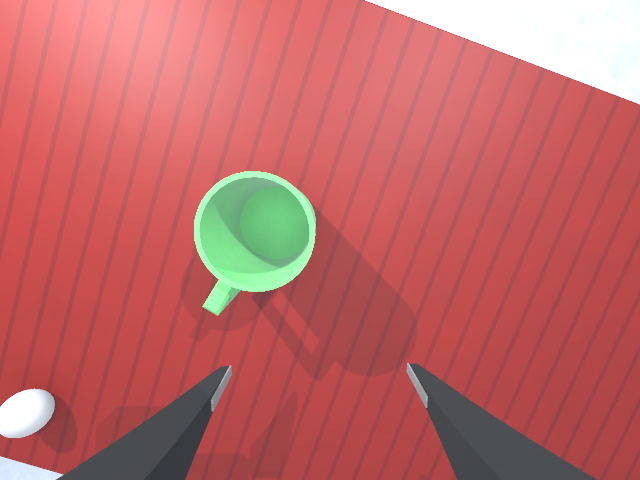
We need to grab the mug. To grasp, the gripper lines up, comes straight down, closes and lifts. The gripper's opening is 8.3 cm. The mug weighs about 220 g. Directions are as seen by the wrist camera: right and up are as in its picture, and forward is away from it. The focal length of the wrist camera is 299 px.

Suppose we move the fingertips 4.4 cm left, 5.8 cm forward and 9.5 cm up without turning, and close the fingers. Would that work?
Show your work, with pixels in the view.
Open fingertips: (191, 189) and (315, 188)
Their height above the table: 7.8 cm
Way in: clear.
The fingers overlap it by 2.1 cm from their tips.
They meet a corner or a slope.
That's too steep for friction to hold.
Answer: No.
